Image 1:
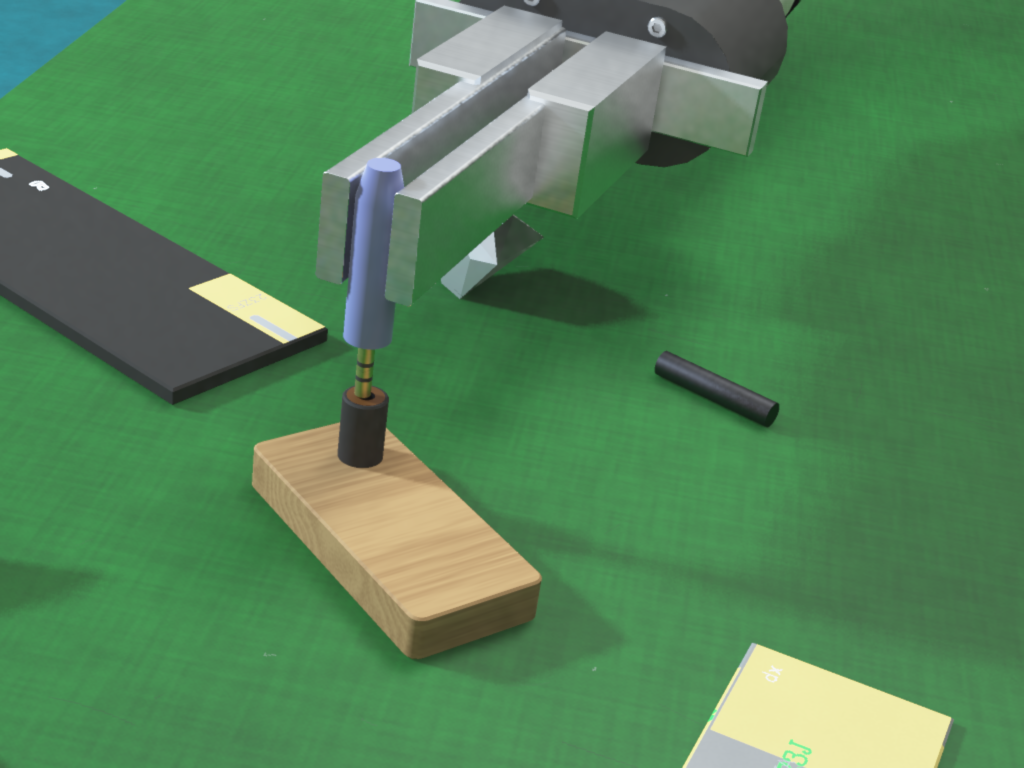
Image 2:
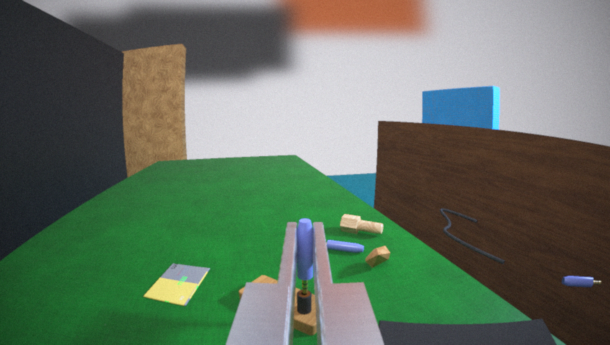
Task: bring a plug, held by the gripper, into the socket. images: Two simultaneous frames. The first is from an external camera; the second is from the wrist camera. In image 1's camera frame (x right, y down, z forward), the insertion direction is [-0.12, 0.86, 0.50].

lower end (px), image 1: (362, 395)
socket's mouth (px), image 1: (365, 395)
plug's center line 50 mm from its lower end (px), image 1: (382, 175)
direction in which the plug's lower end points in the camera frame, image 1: [-0.12, 0.86, 0.50]
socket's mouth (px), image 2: (304, 293)
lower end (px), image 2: (305, 292)
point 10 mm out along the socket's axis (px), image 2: (304, 281)
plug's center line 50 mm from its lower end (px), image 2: (305, 224)
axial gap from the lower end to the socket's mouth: 0.1 mm
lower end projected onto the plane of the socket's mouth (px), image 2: (305, 292)
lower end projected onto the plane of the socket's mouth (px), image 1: (362, 396)
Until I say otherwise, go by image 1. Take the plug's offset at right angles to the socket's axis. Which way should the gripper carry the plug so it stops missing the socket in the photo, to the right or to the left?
It should carry it to the right.
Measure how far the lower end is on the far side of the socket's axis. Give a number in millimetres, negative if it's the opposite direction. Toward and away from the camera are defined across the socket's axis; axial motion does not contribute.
-0.3
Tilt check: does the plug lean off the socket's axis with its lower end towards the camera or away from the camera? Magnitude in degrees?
0.0°
